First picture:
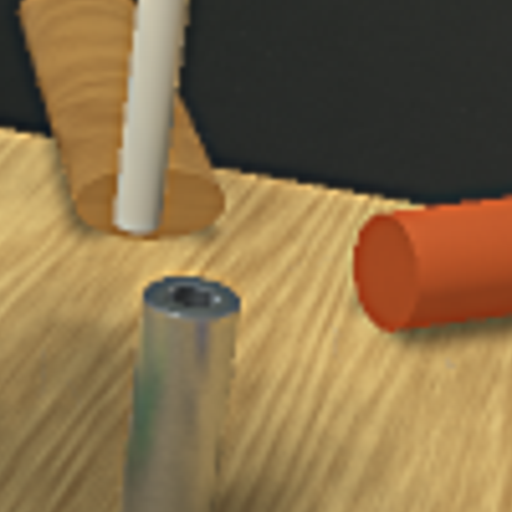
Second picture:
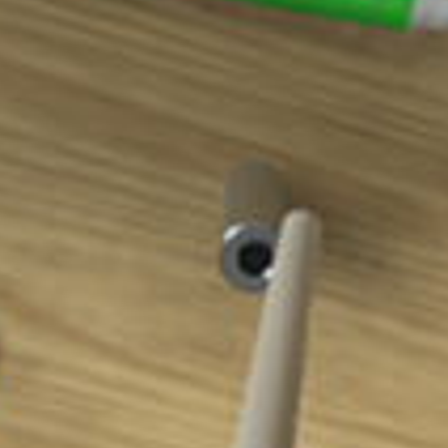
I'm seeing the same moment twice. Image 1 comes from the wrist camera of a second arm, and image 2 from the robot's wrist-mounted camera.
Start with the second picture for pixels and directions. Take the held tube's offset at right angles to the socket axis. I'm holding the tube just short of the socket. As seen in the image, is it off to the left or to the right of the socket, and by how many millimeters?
To the right, 8 mm
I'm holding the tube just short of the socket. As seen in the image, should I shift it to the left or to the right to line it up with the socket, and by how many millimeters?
To the left, 8 mm
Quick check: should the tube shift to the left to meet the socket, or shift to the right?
It should shift to the left.
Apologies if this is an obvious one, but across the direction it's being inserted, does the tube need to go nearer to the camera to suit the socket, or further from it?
further
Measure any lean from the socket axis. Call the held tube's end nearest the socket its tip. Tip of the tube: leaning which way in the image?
Right
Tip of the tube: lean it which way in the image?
Left
